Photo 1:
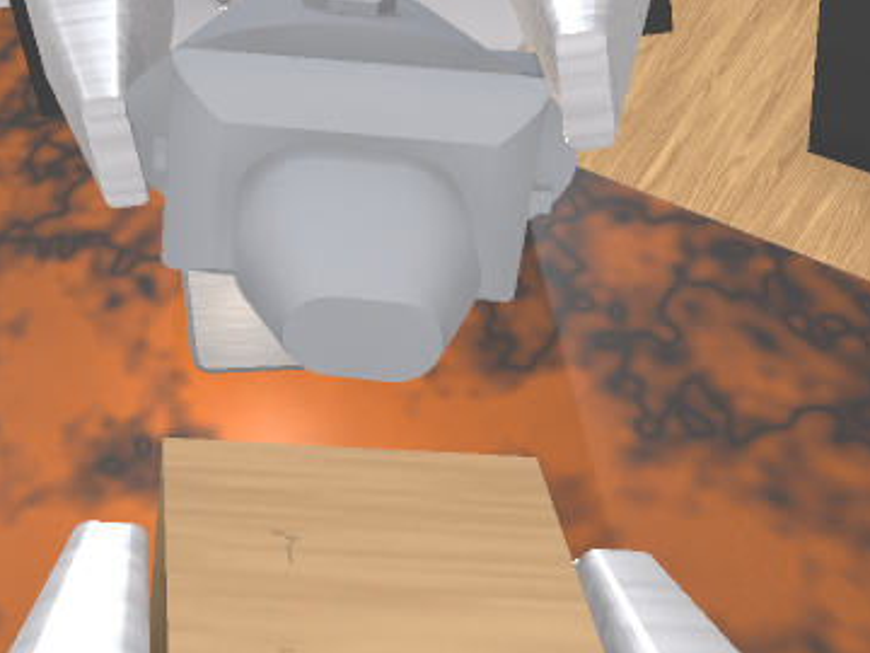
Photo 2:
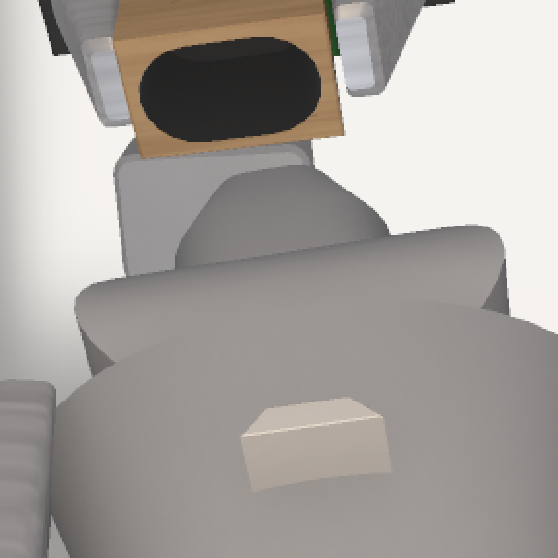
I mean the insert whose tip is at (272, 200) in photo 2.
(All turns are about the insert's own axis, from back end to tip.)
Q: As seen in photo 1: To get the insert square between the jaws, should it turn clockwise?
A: no
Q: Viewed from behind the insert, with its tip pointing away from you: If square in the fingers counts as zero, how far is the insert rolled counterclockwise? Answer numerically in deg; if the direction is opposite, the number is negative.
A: 14
